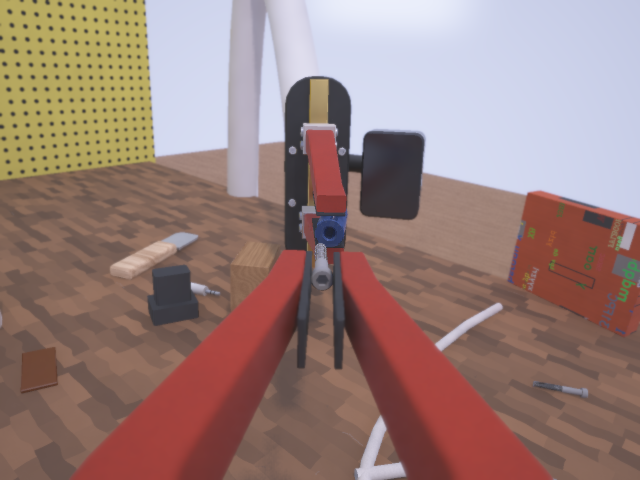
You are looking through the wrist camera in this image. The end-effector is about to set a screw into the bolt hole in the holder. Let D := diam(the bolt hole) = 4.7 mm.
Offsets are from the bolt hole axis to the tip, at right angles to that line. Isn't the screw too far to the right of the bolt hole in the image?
No
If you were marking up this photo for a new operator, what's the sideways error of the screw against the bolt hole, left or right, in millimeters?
Left, 2 mm
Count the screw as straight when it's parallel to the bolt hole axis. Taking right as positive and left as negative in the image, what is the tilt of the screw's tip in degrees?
-5°
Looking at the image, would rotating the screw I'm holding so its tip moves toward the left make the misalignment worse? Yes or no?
Yes
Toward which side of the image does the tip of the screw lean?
Left
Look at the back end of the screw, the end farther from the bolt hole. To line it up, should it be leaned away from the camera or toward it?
Away
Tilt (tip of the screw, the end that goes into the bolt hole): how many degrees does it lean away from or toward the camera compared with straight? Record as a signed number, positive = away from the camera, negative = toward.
5°
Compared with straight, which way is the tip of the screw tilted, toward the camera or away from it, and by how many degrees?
Away from the camera, 5°
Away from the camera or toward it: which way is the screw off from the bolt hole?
toward
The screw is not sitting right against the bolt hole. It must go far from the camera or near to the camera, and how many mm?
Far from the camera, by 2 mm.
